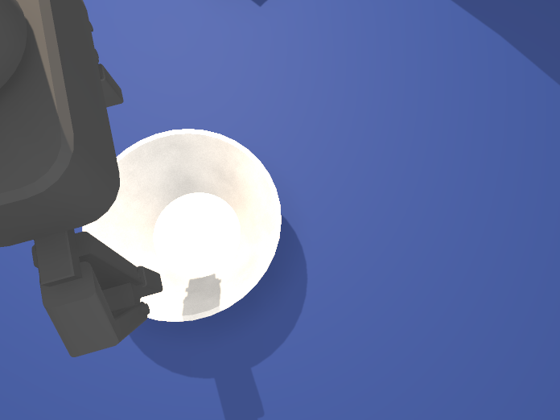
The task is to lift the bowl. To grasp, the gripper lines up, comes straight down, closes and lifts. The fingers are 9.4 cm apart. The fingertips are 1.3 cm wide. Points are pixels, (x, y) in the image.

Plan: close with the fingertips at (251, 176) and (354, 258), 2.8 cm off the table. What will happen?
A finger hits the bowl on the way in.
